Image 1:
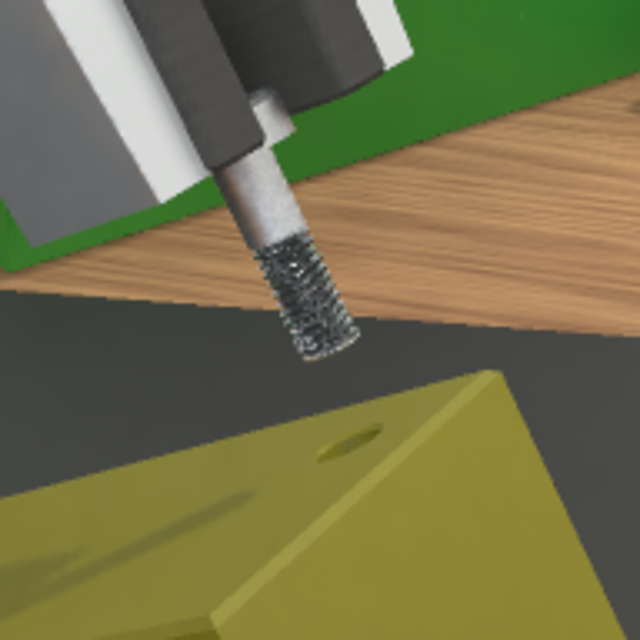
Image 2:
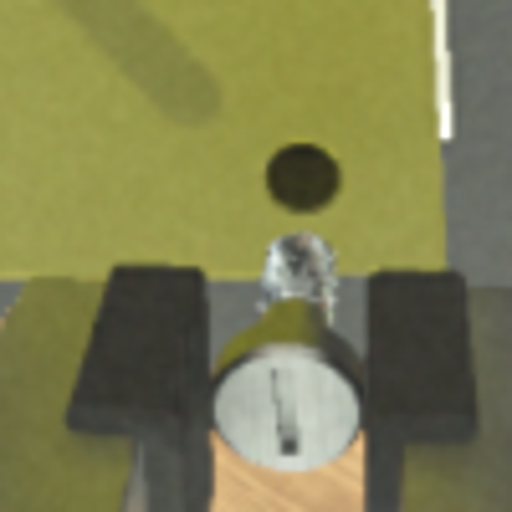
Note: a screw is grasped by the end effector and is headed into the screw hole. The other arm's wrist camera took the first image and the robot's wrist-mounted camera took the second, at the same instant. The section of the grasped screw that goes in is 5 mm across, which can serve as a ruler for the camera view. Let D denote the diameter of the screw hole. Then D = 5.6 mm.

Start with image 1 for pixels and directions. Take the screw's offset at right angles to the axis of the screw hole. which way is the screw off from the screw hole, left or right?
right

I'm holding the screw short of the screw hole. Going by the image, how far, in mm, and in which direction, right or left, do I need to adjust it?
2.1 mm, left

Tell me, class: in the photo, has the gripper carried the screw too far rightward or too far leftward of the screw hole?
It has carried it too far rightward.

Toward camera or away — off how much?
1.9 mm toward the camera.

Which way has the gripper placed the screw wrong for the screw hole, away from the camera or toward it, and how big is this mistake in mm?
Toward the camera, 1.9 mm.

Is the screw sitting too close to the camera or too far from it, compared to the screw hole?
Too close
